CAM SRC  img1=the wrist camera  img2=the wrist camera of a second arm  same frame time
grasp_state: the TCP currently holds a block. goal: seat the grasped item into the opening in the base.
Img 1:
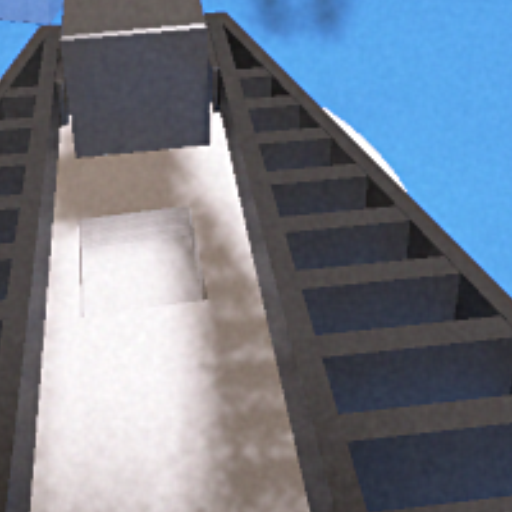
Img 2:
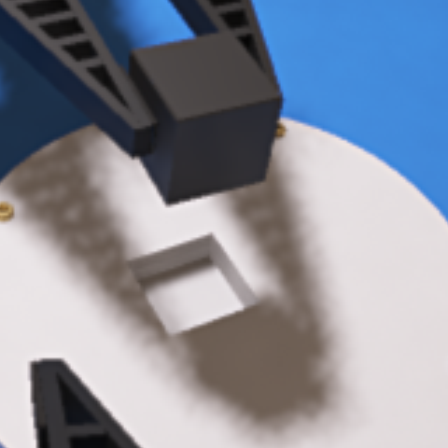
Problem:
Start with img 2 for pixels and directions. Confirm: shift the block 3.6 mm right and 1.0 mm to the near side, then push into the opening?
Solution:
Not yet. Turn the block 3° counterclockwise, as seen from its top. Then make that move, and push it straight in.
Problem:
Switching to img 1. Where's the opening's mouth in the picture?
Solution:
(139, 257)
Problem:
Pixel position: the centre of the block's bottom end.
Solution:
(141, 111)
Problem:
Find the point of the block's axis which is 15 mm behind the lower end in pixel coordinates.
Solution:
(135, 47)
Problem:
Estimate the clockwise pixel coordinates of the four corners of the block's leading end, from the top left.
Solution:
(81, 82), (195, 71), (209, 145), (78, 158)
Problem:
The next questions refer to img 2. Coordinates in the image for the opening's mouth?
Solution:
(192, 281)
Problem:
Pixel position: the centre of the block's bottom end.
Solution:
(193, 158)
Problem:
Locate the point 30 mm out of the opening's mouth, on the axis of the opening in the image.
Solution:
(203, 203)
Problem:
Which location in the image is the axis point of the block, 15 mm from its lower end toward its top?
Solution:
(200, 110)
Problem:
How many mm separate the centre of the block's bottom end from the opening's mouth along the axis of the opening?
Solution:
43.6 mm
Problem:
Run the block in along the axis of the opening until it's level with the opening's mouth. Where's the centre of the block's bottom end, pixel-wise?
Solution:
(179, 276)
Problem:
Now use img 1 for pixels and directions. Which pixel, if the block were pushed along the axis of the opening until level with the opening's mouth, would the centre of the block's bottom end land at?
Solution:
(151, 266)
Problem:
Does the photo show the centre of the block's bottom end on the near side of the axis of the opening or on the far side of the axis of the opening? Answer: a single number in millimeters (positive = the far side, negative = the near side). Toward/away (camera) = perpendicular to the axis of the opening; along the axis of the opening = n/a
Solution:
-2.8
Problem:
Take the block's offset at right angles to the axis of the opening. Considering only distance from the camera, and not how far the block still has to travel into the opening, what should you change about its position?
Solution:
Move it farther from the camera
